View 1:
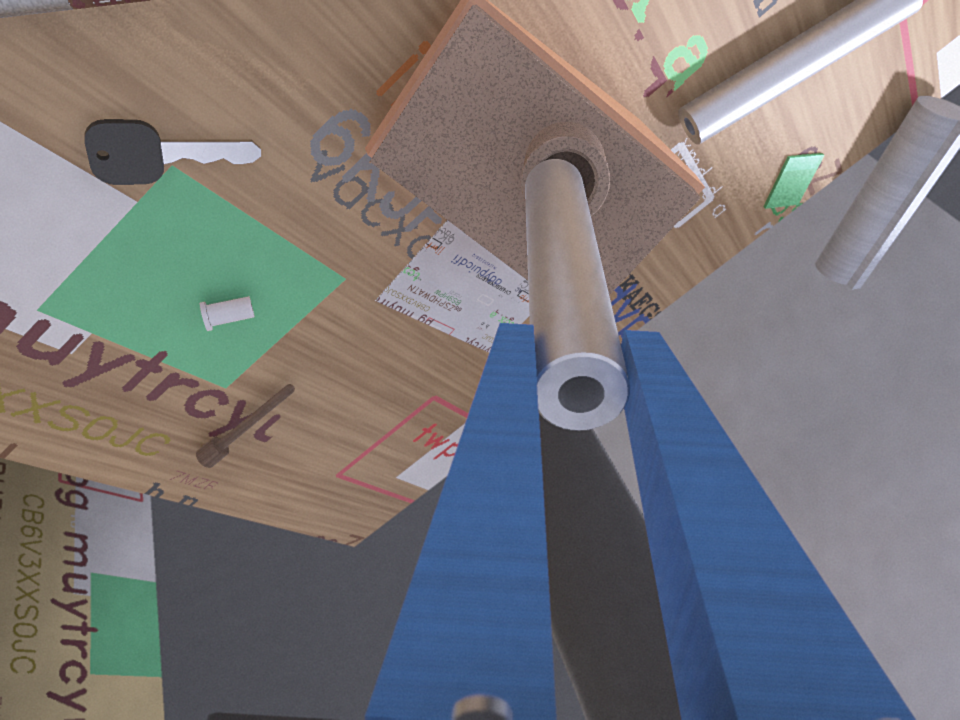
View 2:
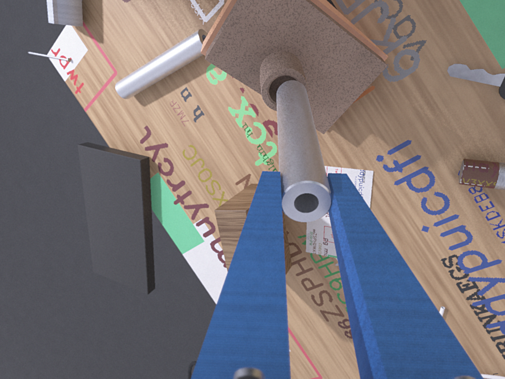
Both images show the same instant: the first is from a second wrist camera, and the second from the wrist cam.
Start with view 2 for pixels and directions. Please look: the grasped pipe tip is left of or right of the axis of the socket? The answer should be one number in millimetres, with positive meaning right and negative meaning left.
3.6
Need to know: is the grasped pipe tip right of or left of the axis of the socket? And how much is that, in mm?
3.6 mm right
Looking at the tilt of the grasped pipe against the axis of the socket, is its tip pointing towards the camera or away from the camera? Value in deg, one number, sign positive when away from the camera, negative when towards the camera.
7.0
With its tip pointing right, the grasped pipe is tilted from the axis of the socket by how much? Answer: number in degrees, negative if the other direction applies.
1.9
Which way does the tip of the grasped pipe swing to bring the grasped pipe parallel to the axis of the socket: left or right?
Left
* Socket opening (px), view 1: x=565, y=182
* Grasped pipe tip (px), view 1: x=553, y=187
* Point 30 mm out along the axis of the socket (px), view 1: x=566, y=207
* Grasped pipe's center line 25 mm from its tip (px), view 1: x=557, y=218
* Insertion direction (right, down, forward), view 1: [0.09, -0.47, 0.88]
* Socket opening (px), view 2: x=284, y=91
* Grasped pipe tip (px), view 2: x=291, y=95
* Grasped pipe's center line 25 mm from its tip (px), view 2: x=293, y=111
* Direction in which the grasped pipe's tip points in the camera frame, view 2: [0.03, -0.56, 0.82]
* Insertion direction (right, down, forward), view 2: [-0.03, -0.65, 0.76]
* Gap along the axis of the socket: 6.3 mm
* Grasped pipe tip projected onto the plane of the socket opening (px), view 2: x=290, y=90
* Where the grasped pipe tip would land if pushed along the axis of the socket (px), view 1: x=554, y=182
